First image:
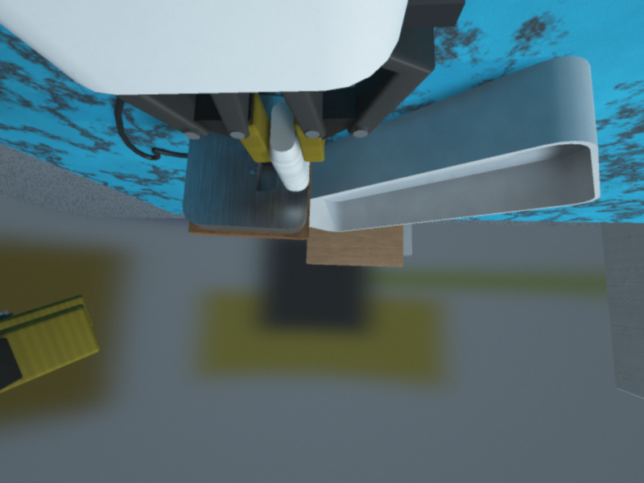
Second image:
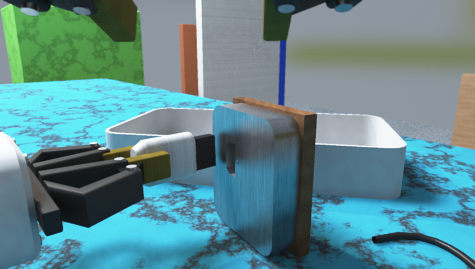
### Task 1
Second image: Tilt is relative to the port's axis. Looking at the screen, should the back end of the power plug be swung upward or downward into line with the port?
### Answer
upward
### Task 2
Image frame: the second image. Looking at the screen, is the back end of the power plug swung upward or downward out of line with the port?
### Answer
downward
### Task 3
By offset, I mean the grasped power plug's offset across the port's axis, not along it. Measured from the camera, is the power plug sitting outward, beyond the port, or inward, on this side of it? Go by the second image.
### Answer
Outward
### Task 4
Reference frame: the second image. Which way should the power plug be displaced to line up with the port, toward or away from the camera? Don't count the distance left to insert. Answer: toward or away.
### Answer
toward
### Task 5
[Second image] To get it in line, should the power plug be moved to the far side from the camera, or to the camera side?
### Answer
To the camera side, 16.3 mm.
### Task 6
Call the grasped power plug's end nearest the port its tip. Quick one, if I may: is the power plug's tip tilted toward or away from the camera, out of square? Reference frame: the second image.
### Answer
Away
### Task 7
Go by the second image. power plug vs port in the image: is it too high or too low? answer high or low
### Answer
high
